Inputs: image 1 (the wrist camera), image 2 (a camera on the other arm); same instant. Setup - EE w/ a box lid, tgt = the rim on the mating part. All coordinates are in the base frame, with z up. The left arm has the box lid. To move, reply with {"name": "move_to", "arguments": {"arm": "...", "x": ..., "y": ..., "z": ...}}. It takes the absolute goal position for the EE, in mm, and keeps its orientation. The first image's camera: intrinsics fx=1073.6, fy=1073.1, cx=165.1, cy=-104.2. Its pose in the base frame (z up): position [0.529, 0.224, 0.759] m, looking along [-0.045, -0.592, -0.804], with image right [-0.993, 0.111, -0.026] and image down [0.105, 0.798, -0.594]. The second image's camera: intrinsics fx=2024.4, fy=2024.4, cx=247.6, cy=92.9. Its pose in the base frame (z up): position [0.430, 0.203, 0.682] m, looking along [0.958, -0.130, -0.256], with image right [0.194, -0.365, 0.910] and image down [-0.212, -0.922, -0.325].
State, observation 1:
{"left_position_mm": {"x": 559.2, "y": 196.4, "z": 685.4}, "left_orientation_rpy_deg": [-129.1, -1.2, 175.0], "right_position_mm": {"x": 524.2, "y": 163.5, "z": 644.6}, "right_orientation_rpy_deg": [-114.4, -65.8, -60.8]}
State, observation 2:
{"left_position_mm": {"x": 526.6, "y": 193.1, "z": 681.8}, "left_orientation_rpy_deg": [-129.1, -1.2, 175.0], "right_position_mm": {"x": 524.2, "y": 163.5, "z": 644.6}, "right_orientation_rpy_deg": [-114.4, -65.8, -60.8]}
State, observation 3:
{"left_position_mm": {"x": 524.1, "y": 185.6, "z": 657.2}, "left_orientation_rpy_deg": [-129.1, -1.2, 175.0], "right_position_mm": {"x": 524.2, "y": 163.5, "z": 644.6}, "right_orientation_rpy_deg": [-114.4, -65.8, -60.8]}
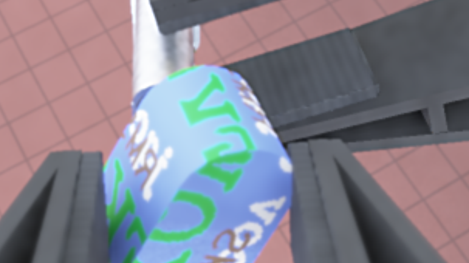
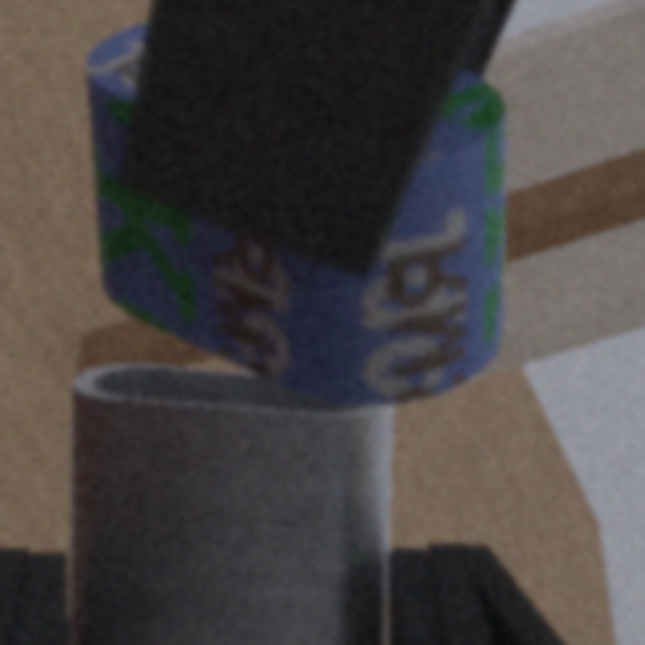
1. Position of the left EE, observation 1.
{"x": 559.2, "y": 196.4, "z": 685.4}
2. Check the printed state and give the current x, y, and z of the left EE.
{"x": 524.1, "y": 185.6, "z": 657.2}
